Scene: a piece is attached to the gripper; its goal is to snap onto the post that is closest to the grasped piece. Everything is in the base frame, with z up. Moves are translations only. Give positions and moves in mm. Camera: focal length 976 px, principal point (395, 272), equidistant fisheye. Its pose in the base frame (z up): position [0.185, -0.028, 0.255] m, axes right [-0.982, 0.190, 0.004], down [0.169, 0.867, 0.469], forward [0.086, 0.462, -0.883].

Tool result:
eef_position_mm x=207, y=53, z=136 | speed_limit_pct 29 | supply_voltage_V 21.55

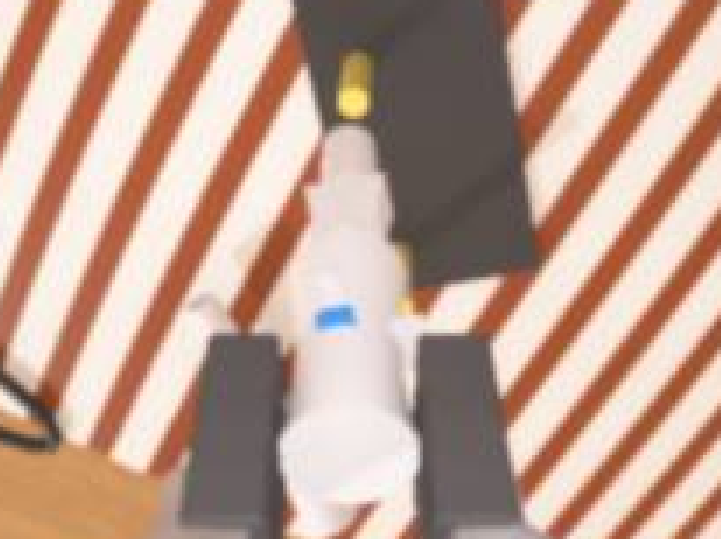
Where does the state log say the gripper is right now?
x=207, y=53, z=136
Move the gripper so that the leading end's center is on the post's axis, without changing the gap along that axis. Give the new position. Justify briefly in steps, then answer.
Now at x=207, y=53, z=136
Move by x=0, y=-2, z=0
x: 207 + 0 = 207
y: 53 - 2 = 51
z: 136 + 0 = 136
Answer: x=207, y=51, z=136
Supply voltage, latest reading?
21.55 V
